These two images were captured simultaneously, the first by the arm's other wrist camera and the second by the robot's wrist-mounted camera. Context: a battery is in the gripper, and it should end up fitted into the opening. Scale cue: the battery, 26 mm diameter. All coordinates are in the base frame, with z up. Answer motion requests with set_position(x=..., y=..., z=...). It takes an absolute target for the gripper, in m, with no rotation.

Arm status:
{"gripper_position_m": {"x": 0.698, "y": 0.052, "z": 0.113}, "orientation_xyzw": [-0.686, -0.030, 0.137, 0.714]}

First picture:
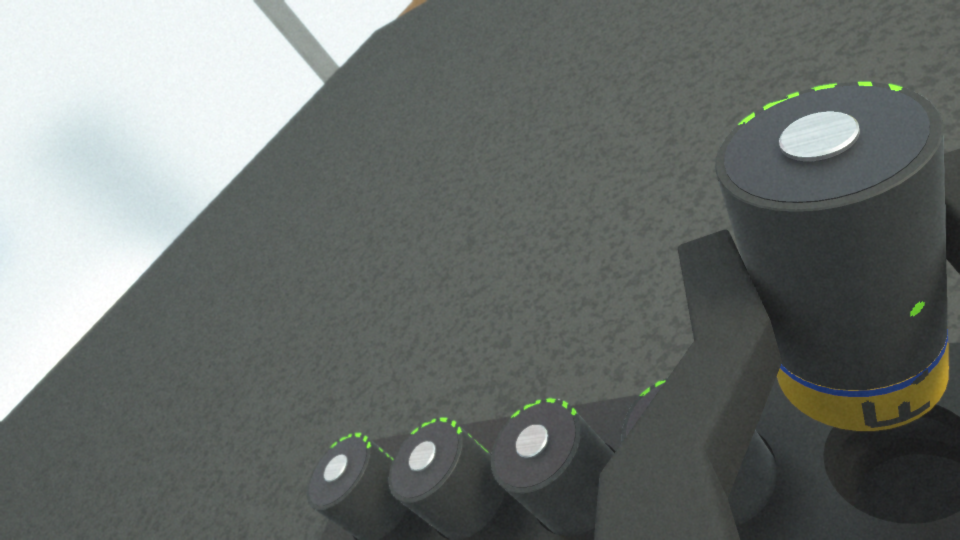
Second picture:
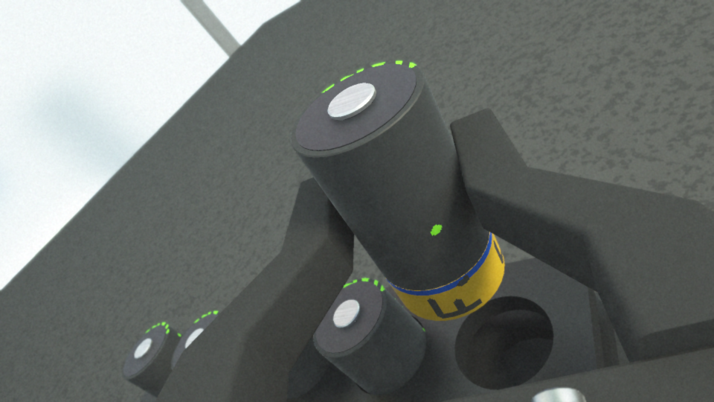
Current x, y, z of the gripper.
{"x": 0.698, "y": 0.052, "z": 0.113}
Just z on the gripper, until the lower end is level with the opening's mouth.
set_position(x=0.698, y=0.052, z=0.084)
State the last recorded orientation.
[-0.686, -0.030, 0.137, 0.714]
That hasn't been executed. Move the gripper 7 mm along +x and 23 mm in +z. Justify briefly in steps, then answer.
Now at {"x": 0.698, "y": 0.052, "z": 0.113}
Move by {"x": 0.007, "y": 0.000, "z": 0.023}
x: 0.698 + 0.007 = 0.705
y: 0.052 + 0.000 = 0.052
z: 0.113 + 0.023 = 0.136
Answer: set_position(x=0.705, y=0.052, z=0.136)
